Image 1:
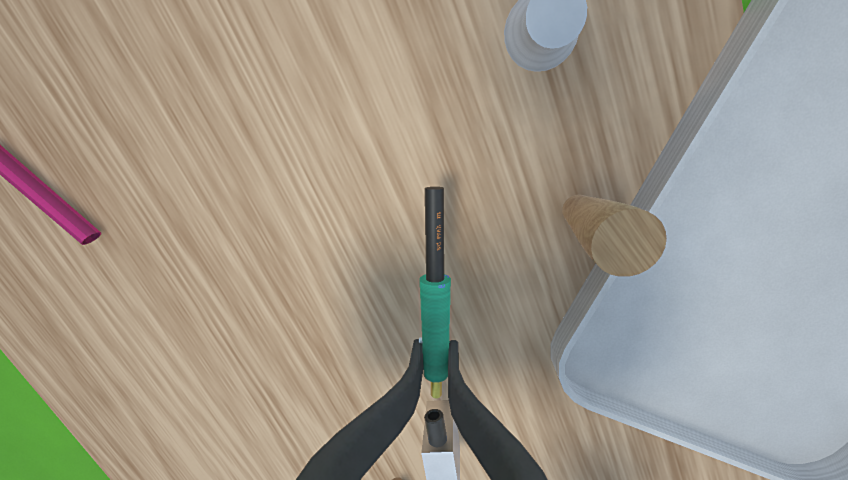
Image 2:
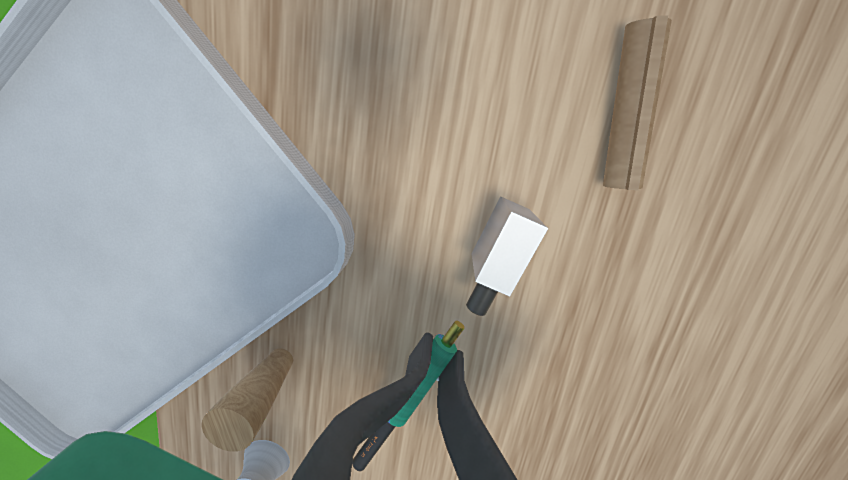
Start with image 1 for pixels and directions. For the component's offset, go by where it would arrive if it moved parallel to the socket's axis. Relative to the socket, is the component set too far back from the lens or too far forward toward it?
Too far back from the lens, 1.2 mm.

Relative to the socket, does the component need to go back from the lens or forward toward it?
Forward toward the lens, 1.2 mm.

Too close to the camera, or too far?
Too far.

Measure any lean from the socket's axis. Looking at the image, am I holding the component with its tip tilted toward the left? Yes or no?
Yes

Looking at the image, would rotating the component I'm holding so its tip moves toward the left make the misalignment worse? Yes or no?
Yes

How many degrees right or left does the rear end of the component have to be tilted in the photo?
7° left.

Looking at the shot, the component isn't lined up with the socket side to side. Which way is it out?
Right

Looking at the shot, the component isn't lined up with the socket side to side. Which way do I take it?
Left
